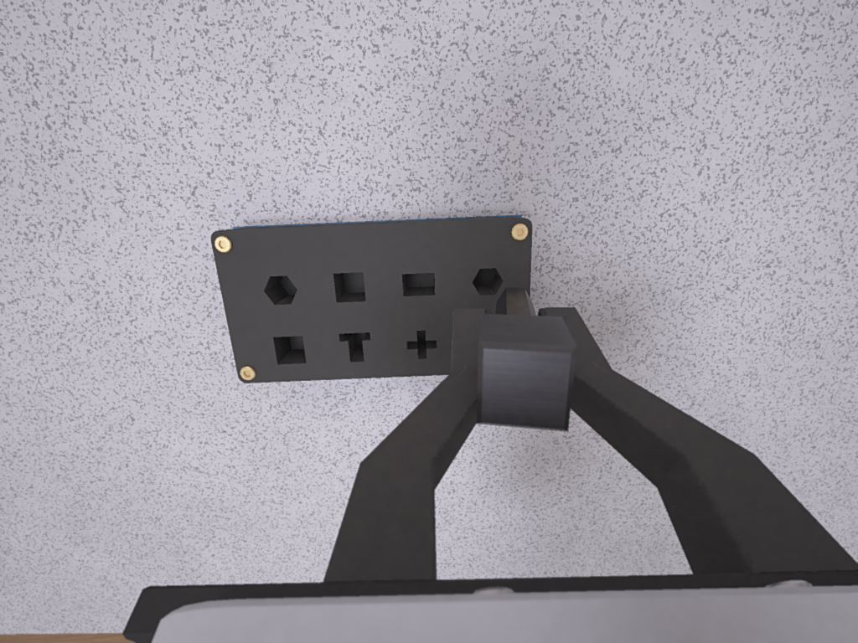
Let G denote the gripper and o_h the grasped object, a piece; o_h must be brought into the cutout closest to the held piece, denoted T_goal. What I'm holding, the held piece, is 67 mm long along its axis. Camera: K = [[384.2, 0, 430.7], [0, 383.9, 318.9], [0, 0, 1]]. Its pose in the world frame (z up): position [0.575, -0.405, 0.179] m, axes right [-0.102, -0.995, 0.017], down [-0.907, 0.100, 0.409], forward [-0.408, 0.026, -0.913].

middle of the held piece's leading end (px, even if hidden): [514, 302]
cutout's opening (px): [487, 281]
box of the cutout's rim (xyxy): [472, 268, 502, 295]
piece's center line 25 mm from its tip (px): [516, 323]
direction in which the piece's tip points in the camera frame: [0.18, -0.28, 0.94]
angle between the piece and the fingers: 27.4 degrees
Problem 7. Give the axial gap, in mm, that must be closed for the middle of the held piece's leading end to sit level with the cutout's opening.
Hard to tell when looking along the axis: probably 17 to 35 mm. A look from the side would settle it.
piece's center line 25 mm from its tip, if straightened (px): [533, 323]
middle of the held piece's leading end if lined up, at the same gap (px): [501, 298]
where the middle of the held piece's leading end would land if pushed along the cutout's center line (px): [498, 284]
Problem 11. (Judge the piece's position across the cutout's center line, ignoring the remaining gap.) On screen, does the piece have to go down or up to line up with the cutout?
Up
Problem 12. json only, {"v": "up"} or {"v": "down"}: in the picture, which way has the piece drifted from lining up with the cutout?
{"v": "down"}
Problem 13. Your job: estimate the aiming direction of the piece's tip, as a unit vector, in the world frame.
[-0.15, -0.18, -0.97]
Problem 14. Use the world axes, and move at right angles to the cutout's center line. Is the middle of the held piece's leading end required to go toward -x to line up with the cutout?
no
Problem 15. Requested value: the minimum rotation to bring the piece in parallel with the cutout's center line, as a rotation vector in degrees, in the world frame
[11, -1, -1]
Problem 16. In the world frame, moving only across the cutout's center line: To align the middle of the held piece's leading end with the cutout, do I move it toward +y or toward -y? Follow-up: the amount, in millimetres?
4.4 mm +y
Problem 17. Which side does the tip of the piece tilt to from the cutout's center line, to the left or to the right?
right
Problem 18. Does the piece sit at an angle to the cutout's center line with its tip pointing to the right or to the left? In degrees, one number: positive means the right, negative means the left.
10.9
